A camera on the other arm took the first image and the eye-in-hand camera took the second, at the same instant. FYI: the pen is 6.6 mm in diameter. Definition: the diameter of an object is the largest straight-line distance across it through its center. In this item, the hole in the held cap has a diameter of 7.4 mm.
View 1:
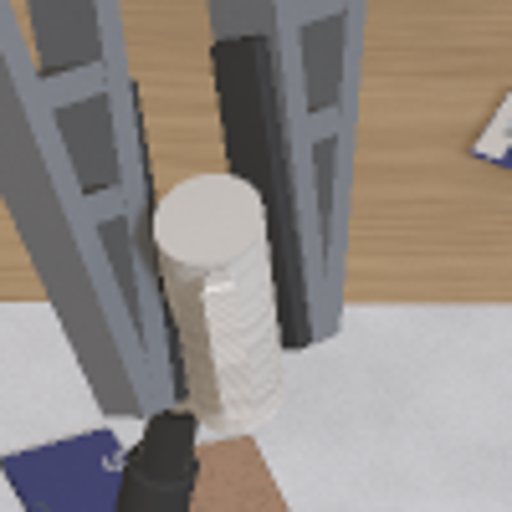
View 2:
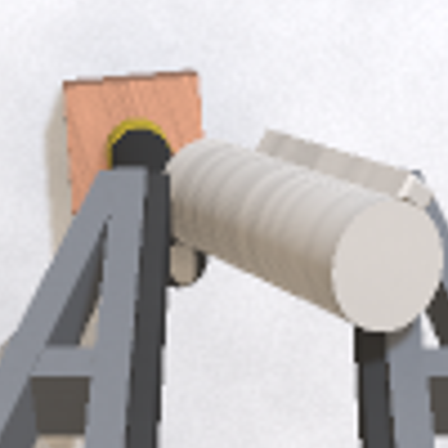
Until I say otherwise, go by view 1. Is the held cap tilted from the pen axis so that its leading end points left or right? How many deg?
13° right

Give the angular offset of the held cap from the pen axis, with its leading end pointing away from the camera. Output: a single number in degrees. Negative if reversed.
16

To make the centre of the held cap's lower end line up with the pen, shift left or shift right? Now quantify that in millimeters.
6.3 mm left

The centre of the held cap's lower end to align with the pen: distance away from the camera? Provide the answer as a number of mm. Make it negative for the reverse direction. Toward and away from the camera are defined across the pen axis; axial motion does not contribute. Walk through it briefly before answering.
View 1: leading end at (236, 393), pen at (187, 362)
View 2: leading end at (205, 191), pen at (185, 275)
Let g be the gap along the axis, d the offset away from view 1's camera, and s the offset to the right in view 1
s ≈ 6.3 mm
In view 1 it looks -2.3 mm out along the axis: 0.73 g + 0.68 d - 0.01 s = -2.3
In view 2 it looks 4.8 mm across the axis (right is positive): -0.96 d - 0.28 s = 4.8
Solving: g = 3.3 mm, d = -6.8 mm
Final answer: 6.8

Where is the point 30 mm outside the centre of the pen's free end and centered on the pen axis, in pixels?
(239, 155)

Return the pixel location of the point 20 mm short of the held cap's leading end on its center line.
(219, 293)

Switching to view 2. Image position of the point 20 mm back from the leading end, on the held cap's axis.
(307, 233)

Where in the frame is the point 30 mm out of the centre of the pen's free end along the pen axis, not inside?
(219, 362)

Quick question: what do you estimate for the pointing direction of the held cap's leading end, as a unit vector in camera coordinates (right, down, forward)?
[-0.48, -0.03, 0.87]

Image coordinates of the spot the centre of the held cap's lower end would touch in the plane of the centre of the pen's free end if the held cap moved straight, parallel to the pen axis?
(202, 185)

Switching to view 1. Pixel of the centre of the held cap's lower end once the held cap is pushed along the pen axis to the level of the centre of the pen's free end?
(230, 414)

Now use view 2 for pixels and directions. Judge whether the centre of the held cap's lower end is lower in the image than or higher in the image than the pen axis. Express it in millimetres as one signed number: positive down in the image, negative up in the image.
-9.1

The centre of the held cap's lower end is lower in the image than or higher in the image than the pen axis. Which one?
higher
